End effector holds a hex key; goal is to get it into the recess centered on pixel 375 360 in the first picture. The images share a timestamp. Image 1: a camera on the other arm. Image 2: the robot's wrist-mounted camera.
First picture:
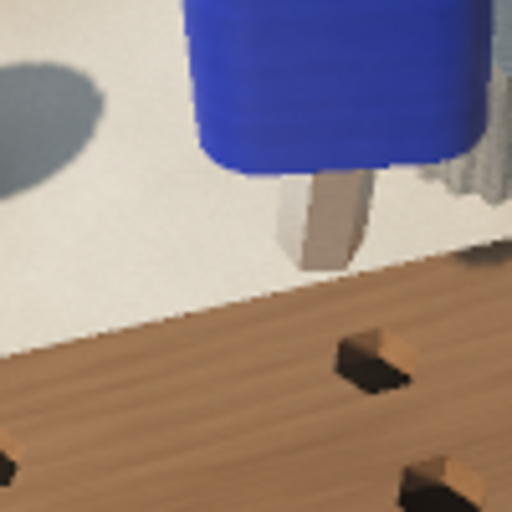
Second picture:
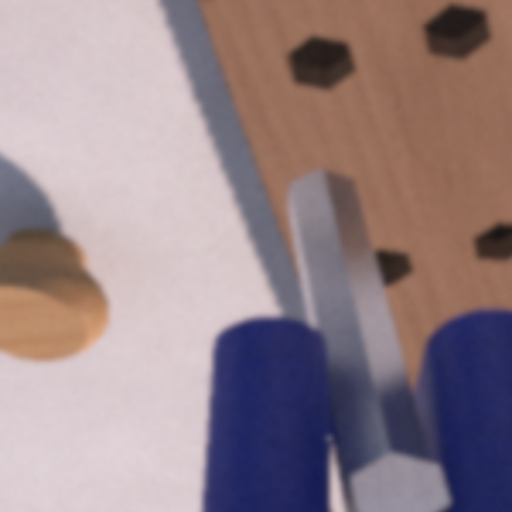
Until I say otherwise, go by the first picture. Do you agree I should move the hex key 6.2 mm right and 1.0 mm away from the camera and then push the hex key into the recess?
No. Swing the hex key's tail end 3 degrees left and 7 degrees away from the camera, pivoting on its leading end. Turn it 16 degrees counterclockwise, as seen from its tail end. Then make that move, and slide it straight in.

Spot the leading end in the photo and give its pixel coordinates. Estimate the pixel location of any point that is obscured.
(319,243)

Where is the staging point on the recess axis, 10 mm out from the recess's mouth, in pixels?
(383,289)

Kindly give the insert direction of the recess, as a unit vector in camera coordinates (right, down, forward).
[0.00, 0.69, 0.73]

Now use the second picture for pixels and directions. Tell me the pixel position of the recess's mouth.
(320,63)

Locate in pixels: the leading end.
(320,191)

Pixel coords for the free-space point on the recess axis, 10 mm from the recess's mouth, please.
(322,115)

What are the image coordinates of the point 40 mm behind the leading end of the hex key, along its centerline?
(387,483)

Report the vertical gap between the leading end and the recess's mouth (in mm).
16.3 mm

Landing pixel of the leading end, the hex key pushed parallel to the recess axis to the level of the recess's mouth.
(318,102)

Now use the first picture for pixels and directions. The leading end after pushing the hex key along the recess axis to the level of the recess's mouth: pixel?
(311,362)

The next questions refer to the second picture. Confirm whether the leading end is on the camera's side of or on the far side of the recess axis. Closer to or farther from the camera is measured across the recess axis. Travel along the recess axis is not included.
far side

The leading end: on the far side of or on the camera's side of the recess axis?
far side
